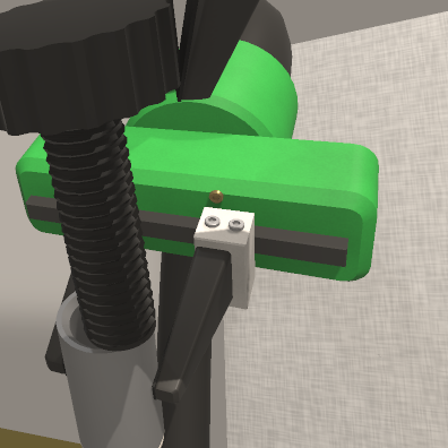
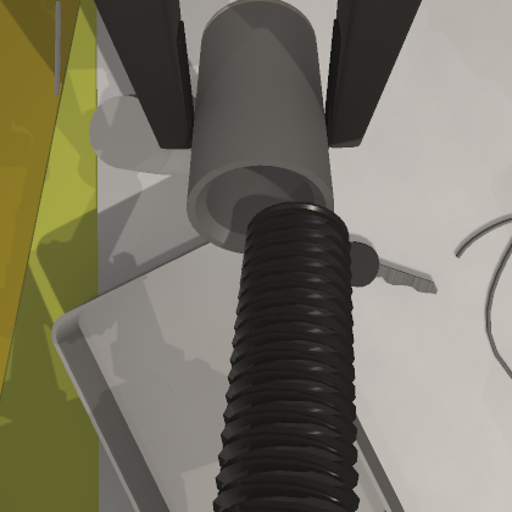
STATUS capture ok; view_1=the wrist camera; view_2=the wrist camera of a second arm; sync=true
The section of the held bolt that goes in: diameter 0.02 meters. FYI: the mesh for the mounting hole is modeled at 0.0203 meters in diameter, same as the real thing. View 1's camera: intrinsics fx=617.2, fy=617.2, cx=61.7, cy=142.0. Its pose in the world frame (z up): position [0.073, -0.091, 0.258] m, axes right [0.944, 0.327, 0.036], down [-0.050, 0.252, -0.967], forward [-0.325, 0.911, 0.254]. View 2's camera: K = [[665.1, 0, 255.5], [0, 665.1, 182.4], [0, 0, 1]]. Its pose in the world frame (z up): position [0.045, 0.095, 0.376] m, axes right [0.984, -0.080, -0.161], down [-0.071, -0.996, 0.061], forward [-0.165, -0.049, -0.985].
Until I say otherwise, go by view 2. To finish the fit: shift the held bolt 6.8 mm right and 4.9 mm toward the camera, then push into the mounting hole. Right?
Not yet. That move goes the wrong way. Swing the held bolt's back end 4° right and 4° away from the camera, pivoting on its leading end. Move the held bolt 6.8 mm left and 4.9 mm toward the camera. Then push it straight in.
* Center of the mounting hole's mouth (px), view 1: (103, 315)
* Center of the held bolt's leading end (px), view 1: (120, 327)
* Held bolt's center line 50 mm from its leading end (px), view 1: (88, 162)
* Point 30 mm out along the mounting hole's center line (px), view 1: (90, 230)
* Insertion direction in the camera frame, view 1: [0.14, 0.87, 0.48]
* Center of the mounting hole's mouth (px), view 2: (260, 211)
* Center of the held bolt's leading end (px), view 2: (297, 235)
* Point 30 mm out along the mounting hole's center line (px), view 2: (261, 359)
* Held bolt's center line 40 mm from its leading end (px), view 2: (288, 441)
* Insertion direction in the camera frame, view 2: [0.00, -0.74, 0.68]
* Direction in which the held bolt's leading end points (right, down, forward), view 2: [0.08, -0.69, 0.72]
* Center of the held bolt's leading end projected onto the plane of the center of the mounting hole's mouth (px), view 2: (297, 226)
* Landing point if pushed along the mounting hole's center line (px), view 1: (121, 332)
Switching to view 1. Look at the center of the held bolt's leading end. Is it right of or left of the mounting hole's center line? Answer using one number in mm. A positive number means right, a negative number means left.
+4.2
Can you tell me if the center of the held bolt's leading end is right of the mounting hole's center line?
Yes
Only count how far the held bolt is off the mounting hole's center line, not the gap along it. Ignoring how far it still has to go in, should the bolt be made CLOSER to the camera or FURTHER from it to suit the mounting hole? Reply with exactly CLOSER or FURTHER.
FURTHER
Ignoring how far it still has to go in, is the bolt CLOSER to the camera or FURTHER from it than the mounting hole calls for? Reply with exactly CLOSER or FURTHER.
CLOSER
